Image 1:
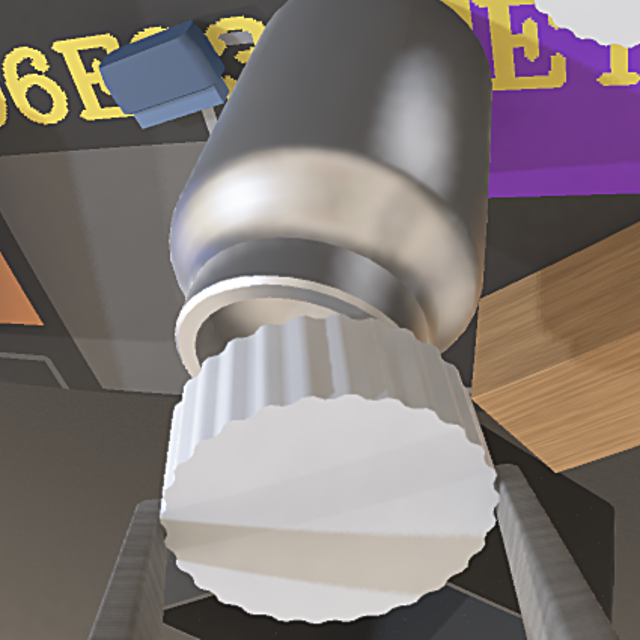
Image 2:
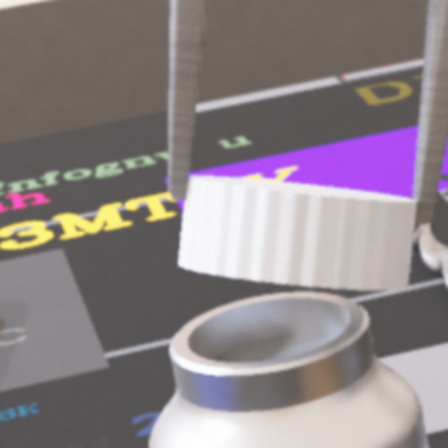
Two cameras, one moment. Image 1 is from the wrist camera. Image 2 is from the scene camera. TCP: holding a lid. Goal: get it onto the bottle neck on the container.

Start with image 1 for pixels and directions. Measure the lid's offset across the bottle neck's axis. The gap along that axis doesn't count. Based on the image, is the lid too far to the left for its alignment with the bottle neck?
No
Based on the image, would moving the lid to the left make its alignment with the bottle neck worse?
No
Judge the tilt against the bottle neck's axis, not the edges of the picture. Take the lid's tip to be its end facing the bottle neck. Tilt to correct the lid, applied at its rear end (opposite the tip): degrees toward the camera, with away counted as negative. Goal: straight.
-19°
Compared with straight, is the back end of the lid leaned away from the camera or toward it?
Toward the camera
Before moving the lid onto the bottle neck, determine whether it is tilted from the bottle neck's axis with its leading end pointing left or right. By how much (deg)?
left, 12 deg
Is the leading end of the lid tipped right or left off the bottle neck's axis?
left
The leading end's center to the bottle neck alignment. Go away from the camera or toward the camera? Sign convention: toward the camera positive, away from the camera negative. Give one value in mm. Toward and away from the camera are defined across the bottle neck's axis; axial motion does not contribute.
0.7
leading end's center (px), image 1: x=323, y=440
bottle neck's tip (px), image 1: x=295, y=369
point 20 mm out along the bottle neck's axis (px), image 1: x=270, y=457
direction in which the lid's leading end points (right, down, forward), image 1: [-0.01, -0.43, 0.90]
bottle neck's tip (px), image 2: x=268, y=329
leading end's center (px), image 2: x=293, y=275
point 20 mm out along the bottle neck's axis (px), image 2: x=255, y=252
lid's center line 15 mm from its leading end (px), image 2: x=300, y=213
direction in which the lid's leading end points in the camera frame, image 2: [-0.11, 0.99, 0.08]
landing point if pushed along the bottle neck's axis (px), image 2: x=302, y=327
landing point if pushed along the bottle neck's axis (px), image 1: x=337, y=382
